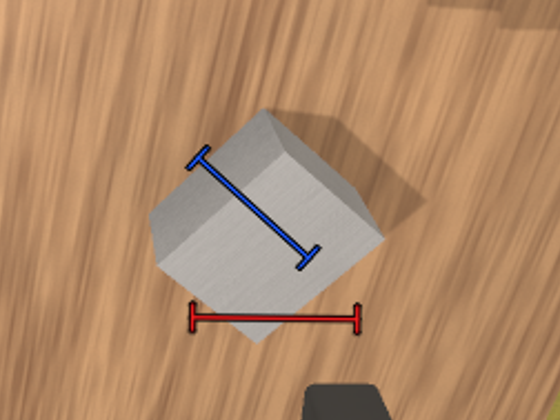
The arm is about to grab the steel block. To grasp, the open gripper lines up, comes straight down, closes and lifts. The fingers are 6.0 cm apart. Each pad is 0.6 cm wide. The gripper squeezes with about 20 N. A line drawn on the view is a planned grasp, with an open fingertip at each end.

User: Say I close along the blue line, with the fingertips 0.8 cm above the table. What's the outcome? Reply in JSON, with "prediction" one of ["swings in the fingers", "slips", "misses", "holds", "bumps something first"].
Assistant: {"prediction": "holds"}
